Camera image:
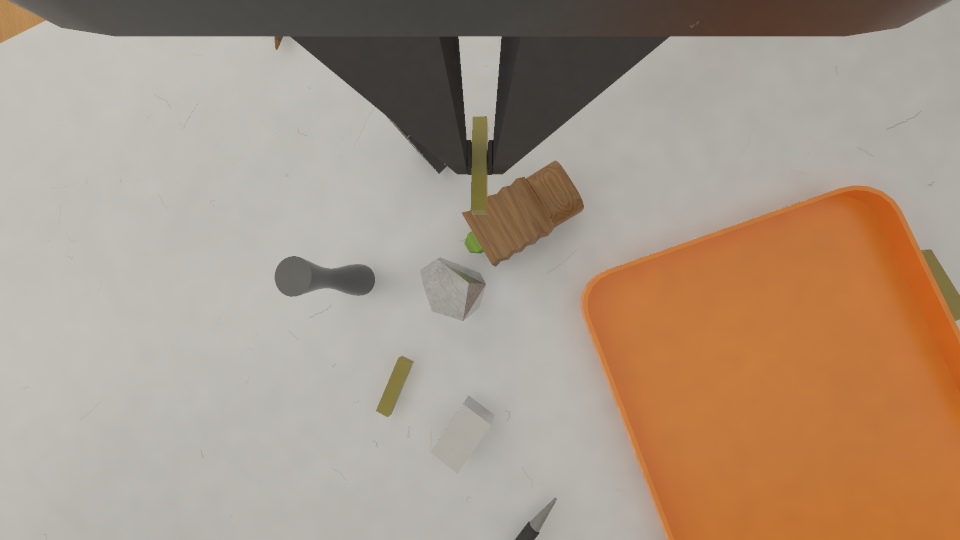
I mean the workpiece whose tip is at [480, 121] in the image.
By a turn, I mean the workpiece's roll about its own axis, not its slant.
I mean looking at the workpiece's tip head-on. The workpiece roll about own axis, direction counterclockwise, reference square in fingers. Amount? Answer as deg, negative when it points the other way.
-4
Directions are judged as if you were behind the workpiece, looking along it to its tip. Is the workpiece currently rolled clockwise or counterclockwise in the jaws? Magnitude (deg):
counterclockwise, 4°
